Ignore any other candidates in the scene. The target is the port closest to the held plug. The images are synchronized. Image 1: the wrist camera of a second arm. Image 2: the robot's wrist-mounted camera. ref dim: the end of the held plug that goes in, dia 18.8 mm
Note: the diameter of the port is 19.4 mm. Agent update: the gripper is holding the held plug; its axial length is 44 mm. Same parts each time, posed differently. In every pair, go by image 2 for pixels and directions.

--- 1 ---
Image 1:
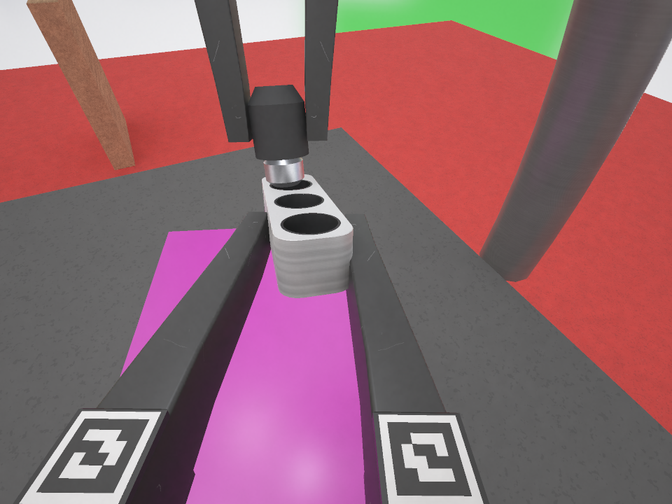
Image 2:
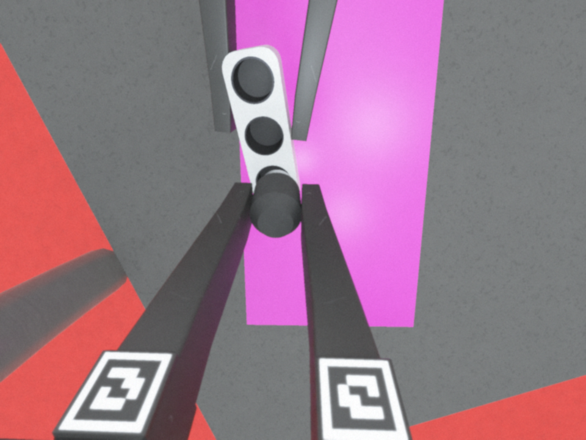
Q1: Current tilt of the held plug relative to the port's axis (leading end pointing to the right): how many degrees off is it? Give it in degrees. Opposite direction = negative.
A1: -3
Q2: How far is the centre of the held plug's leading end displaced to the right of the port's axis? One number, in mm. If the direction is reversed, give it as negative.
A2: 2.4
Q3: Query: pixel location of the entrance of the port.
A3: [273, 182]
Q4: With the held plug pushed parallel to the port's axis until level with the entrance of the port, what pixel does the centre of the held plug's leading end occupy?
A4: [277, 182]
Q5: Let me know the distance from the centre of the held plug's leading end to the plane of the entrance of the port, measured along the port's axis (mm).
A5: 0.5 mm

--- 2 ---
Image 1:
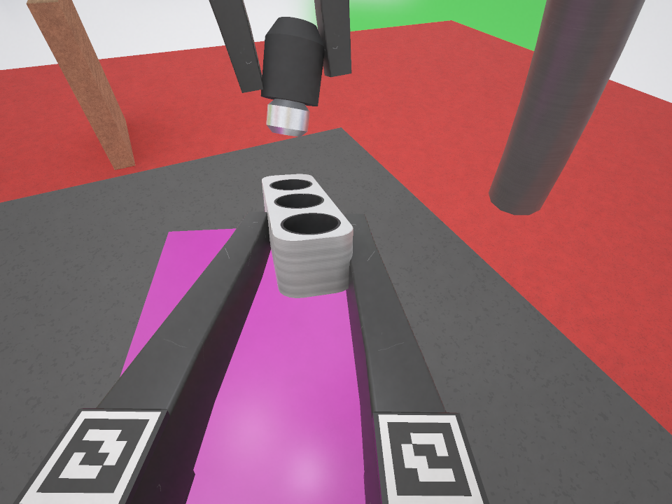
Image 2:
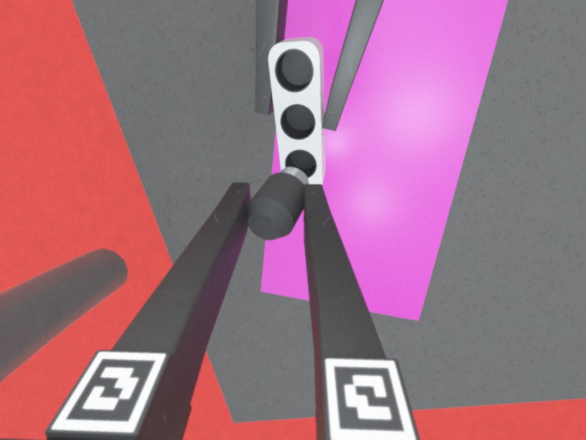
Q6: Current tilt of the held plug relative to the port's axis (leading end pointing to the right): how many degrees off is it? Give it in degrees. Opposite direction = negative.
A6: 8
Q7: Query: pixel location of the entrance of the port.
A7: [300, 164]
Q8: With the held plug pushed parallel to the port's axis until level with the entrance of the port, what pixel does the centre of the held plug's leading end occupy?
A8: [301, 161]
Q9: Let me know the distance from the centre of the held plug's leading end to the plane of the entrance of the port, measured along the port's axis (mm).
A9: 24.0 mm
